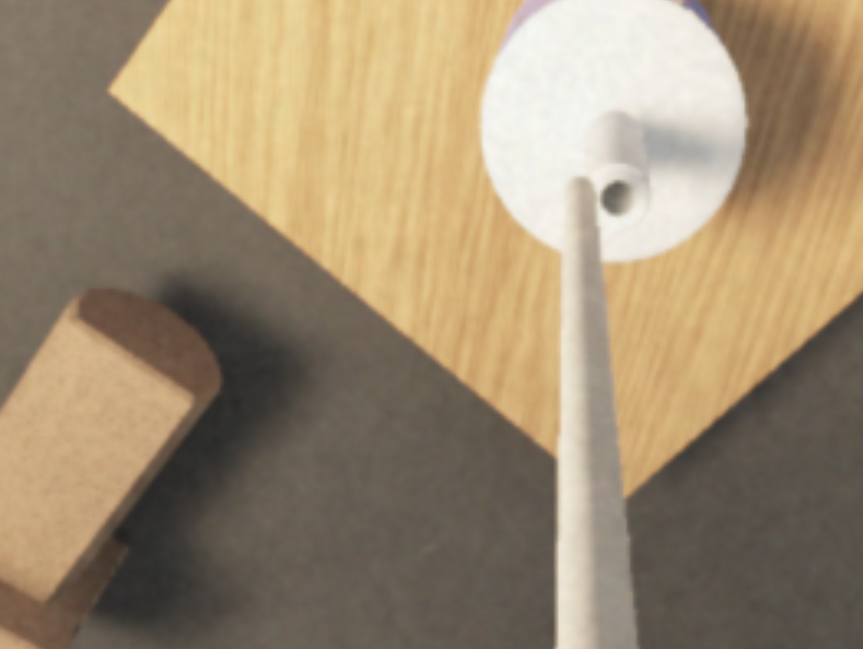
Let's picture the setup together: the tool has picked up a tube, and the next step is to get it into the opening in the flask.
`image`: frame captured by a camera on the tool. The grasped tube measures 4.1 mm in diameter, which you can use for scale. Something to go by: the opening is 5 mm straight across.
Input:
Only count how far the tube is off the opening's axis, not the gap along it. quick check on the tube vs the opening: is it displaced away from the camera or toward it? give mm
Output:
toward the camera, 3.4 mm

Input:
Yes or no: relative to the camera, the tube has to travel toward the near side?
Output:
No

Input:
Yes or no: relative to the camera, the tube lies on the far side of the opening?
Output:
No

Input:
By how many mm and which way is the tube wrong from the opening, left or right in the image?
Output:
4.8 mm left

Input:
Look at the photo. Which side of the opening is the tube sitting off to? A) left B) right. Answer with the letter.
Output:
A

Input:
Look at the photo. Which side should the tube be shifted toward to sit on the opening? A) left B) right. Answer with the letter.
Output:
B

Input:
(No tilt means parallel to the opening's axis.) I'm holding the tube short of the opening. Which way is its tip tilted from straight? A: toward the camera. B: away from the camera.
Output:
B

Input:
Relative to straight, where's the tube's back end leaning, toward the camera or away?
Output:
It's leaning toward the camera.

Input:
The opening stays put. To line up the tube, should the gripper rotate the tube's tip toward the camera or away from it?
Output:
Rotate the tip 3° toward the camera.
